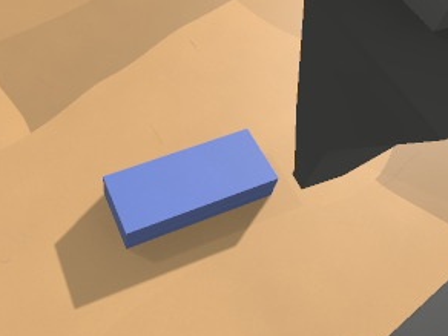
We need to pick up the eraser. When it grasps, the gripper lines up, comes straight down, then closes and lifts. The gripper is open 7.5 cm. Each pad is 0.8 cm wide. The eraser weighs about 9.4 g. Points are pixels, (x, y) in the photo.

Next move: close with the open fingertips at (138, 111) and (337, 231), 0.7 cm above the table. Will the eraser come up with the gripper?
Yes
